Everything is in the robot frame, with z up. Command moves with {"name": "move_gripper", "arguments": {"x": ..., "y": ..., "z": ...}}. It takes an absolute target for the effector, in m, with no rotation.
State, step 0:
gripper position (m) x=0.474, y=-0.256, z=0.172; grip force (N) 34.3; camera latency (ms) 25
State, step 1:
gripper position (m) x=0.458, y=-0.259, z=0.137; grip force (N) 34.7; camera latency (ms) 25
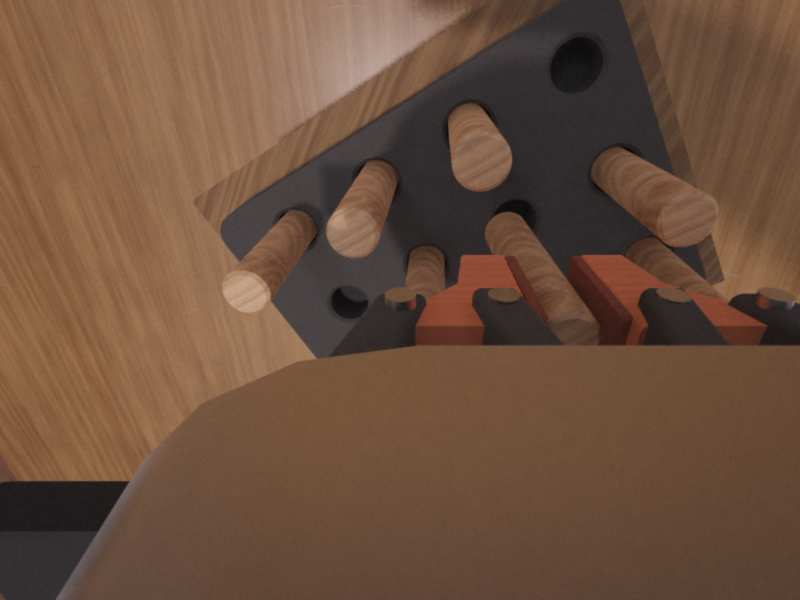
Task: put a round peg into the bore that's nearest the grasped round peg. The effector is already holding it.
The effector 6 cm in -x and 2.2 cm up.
{"name": "move_gripper", "arguments": {"x": 0.398, "y": -0.259, "z": 0.159}}
